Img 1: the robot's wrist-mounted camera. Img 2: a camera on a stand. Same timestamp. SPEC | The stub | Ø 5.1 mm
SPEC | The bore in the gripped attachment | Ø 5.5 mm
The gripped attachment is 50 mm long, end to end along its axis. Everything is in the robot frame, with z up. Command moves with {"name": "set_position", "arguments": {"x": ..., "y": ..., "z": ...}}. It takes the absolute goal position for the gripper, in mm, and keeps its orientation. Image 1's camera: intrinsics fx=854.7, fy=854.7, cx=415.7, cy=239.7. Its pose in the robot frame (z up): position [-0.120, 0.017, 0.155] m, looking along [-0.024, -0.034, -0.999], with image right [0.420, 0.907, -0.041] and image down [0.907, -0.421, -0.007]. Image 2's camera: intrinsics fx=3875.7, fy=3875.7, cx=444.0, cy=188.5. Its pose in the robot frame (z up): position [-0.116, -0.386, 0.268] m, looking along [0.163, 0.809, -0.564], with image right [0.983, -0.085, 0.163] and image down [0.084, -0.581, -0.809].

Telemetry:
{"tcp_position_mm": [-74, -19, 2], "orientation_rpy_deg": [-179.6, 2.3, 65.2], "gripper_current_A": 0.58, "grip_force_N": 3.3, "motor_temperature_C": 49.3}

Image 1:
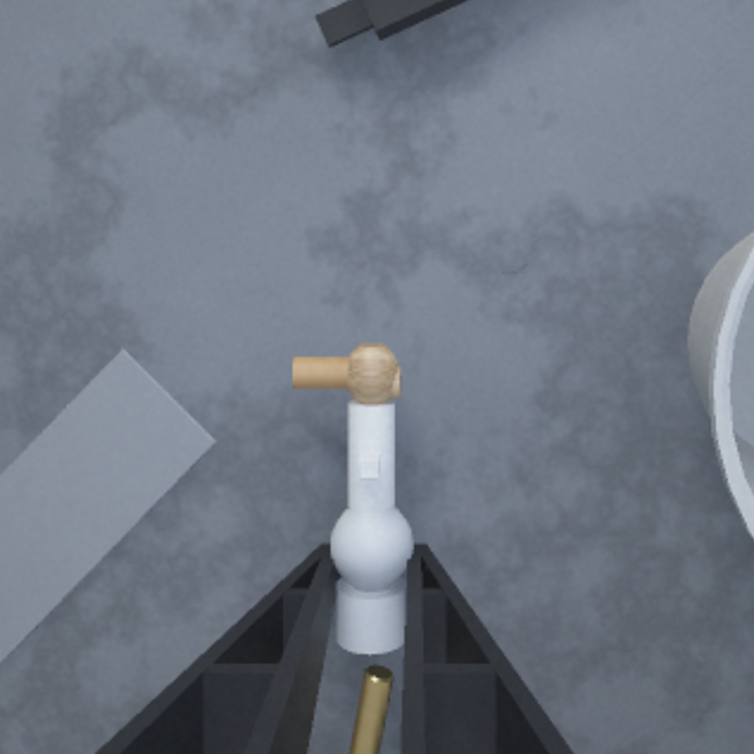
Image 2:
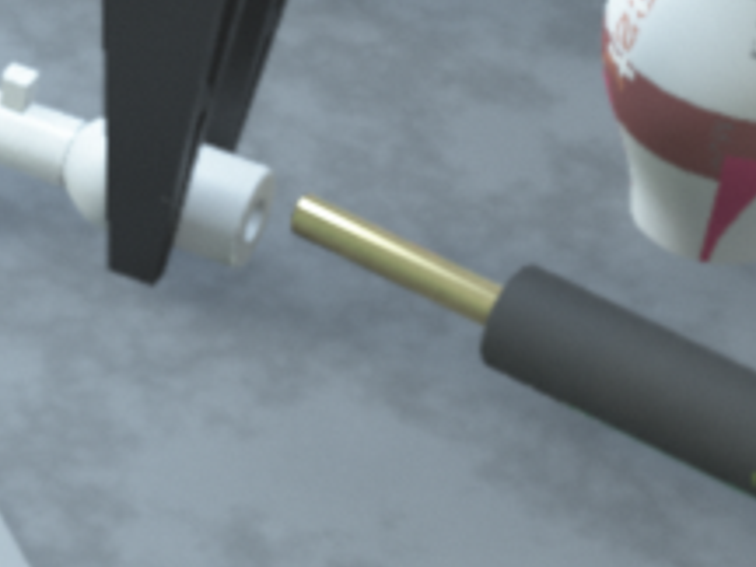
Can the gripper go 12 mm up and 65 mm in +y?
{"name": "set_position", "arguments": {"x": -74, "y": 46, "z": 14}}
